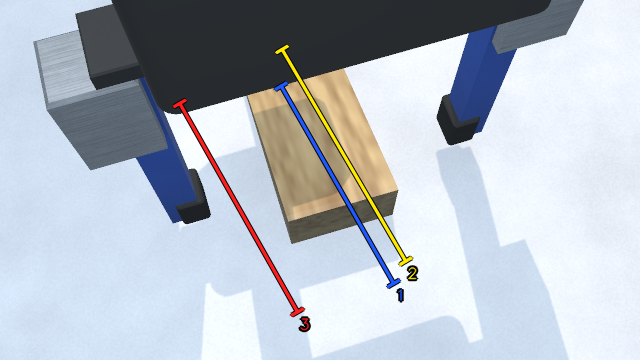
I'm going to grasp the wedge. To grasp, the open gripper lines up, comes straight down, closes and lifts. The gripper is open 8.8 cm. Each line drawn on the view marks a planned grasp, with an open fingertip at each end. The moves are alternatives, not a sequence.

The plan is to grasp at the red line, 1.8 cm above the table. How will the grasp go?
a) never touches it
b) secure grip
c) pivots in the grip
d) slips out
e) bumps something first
a

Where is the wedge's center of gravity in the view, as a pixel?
(317, 147)

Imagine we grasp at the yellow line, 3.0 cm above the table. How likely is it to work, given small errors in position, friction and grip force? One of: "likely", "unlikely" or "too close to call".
unlikely
